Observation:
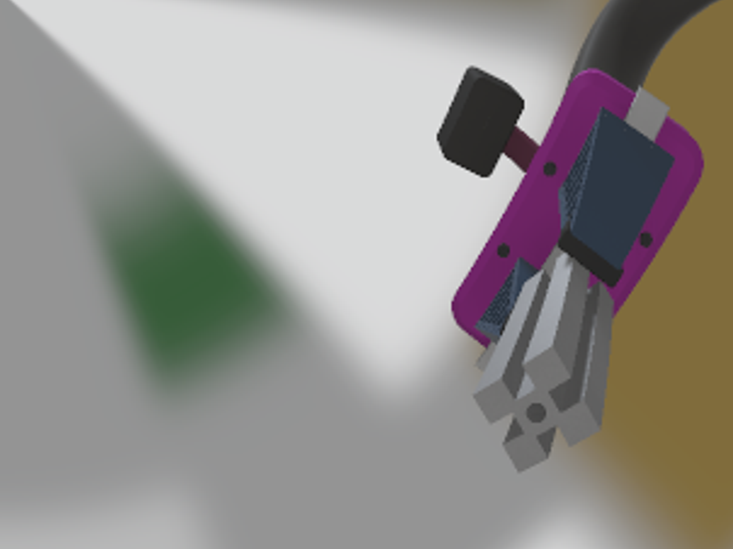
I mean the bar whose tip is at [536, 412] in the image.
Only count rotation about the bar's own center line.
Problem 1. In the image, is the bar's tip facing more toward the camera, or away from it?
Toward
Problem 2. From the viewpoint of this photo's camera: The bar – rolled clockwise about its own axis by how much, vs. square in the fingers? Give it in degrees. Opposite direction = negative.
20
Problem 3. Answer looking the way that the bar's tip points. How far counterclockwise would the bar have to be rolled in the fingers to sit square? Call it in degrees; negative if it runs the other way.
-20
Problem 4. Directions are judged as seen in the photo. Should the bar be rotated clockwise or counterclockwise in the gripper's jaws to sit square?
Counterclockwise
